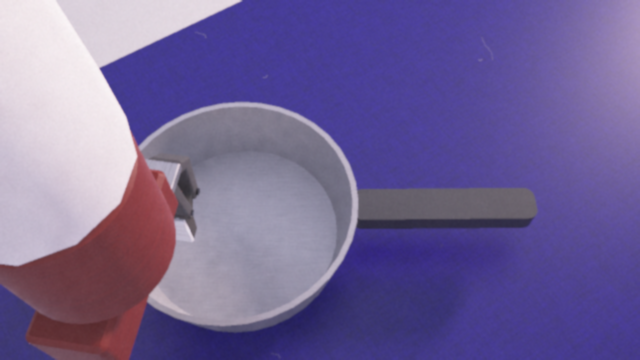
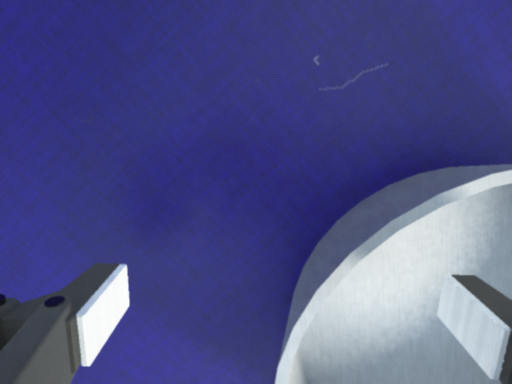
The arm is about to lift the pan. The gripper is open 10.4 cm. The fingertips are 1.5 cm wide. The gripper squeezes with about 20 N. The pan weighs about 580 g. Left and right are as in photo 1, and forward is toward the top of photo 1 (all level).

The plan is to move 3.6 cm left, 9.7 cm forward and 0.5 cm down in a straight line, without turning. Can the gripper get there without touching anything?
No.
